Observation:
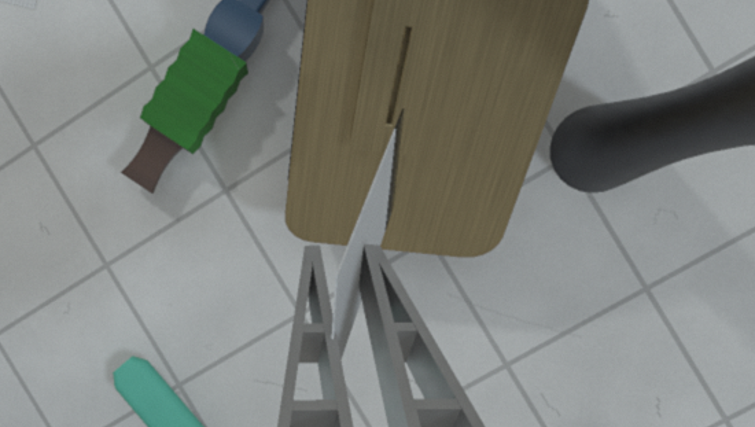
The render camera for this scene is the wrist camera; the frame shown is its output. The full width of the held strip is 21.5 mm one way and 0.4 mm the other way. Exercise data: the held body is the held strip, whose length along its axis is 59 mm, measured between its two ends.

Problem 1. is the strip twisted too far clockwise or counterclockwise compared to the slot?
counterclockwise

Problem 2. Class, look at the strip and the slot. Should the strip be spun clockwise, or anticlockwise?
clockwise

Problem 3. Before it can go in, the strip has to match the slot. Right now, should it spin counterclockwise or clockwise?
clockwise

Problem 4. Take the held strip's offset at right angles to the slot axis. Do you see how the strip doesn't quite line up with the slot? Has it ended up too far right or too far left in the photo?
It's ended up too far left.

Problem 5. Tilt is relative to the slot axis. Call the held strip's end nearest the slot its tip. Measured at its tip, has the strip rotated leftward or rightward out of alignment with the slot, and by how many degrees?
Rightward, 10°

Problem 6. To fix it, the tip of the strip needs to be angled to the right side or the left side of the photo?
It needs to be angled to the left side.

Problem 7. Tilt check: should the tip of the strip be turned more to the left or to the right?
left

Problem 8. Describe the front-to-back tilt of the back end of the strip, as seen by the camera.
Leaning toward the camera

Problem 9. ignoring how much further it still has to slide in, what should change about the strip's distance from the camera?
make it closer

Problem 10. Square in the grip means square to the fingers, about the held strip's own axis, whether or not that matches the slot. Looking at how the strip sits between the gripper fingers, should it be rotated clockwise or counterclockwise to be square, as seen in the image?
Clockwise

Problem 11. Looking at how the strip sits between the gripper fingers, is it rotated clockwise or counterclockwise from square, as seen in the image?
Counterclockwise

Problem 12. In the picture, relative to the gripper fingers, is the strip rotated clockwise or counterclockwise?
It's rotated counterclockwise.
